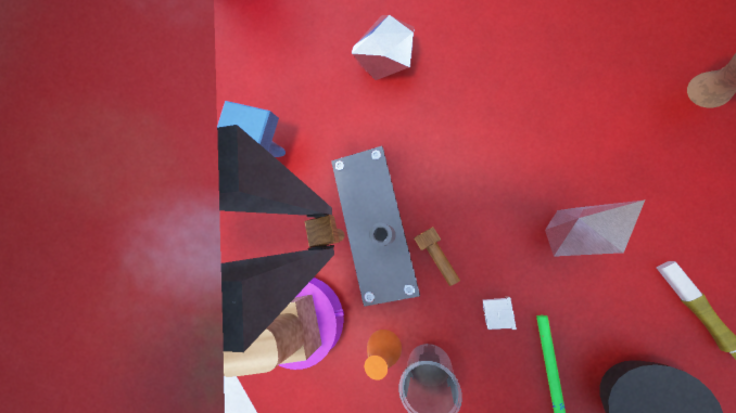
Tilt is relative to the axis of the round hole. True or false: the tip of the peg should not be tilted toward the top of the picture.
False
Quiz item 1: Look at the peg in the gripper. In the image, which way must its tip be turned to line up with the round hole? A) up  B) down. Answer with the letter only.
A
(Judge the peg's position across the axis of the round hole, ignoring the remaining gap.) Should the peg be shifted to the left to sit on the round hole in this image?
No
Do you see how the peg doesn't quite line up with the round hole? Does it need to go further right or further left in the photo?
It needs to go further right.
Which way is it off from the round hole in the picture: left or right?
Left
